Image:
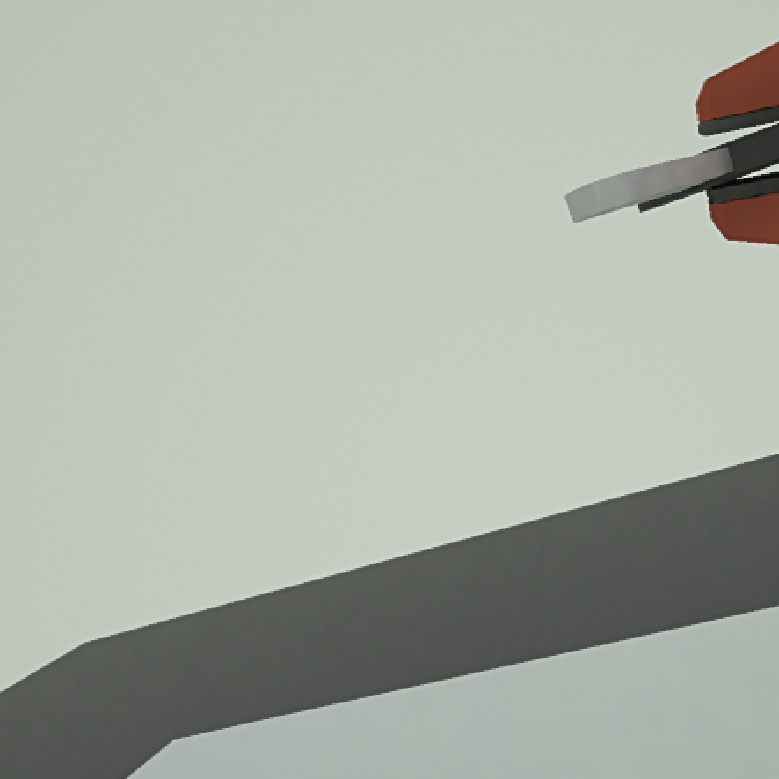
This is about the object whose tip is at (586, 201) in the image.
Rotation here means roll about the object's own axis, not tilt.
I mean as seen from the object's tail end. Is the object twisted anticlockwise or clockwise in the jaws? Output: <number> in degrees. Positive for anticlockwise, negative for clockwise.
-10.2

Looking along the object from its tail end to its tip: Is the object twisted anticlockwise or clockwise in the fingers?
clockwise
